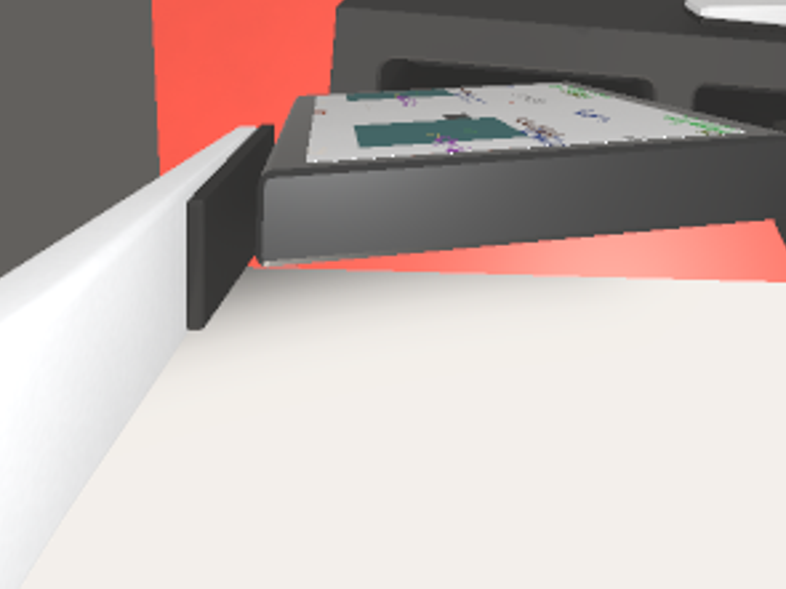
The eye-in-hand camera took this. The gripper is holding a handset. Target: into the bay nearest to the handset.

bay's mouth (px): [516, 97]
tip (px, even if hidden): [438, 110]
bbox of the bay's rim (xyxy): [379, 60, 653, 133]
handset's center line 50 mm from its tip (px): [466, 131]
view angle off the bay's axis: 18°
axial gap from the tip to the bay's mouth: 17.5 mm
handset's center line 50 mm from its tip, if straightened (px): [401, 195]
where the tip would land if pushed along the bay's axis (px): [448, 88]
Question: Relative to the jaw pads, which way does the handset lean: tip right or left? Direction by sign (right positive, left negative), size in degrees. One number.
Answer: -14
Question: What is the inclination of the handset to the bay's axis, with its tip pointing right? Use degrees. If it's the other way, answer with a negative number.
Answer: -10
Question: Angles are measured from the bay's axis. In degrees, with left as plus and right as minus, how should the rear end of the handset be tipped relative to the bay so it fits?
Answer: +10°
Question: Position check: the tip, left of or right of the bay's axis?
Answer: left
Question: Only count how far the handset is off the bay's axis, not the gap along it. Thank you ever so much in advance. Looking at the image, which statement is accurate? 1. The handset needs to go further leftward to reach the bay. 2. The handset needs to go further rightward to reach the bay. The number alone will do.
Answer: 2
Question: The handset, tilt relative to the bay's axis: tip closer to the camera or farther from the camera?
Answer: farther
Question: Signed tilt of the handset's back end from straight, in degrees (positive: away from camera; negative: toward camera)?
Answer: -17°
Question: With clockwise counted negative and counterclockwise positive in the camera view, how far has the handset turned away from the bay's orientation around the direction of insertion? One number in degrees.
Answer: +5°
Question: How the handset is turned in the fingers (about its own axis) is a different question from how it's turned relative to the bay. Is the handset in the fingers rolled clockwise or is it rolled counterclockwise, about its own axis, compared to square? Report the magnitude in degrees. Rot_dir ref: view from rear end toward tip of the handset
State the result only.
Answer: counterclockwise, 2°
